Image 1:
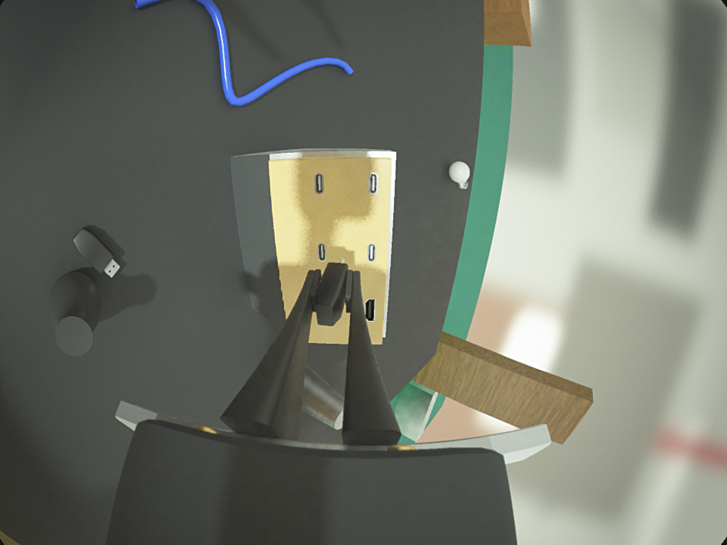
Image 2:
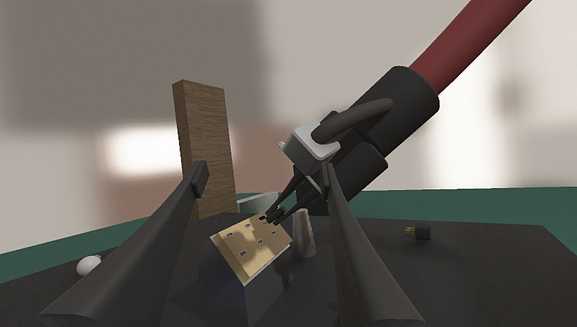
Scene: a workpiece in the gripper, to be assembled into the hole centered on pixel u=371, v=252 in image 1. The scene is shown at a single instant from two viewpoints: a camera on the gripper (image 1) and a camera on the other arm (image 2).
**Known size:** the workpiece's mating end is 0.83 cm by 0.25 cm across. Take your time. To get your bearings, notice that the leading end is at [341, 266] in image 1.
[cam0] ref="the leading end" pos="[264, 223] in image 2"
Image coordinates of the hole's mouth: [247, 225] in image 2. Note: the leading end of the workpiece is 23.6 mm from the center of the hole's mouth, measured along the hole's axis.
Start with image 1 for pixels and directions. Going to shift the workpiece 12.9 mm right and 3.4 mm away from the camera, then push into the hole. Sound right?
No. Swing the workpiece's tail end 6° right and 6° toward the camera, pivoting on its leading end. Then make that move, and guide it straight in.
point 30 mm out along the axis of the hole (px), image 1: [373, 282]
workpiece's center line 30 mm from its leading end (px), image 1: [325, 315]
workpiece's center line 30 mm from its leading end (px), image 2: [284, 208]
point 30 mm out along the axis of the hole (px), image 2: [262, 210]
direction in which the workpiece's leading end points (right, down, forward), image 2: [-0.75, 0.60, 0.28]
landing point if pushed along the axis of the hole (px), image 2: [252, 235]
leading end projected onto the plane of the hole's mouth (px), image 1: [345, 245]
